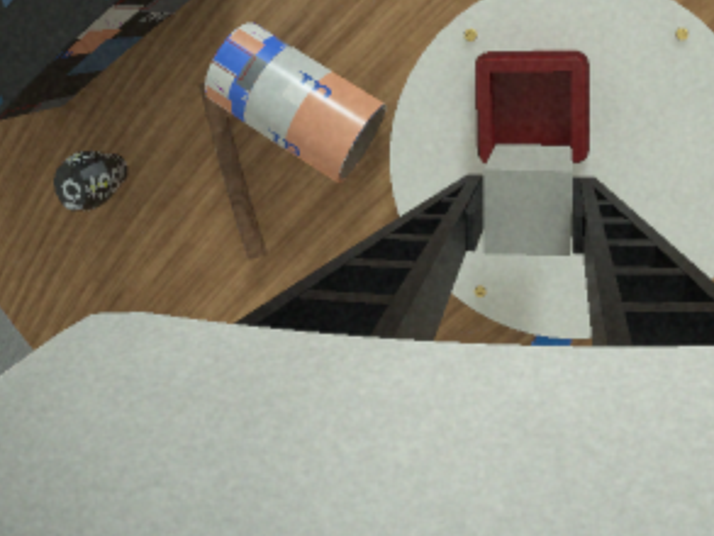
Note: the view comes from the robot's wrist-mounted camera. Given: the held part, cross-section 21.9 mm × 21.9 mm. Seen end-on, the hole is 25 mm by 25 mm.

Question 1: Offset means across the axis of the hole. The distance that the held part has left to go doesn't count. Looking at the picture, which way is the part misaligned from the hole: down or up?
Down
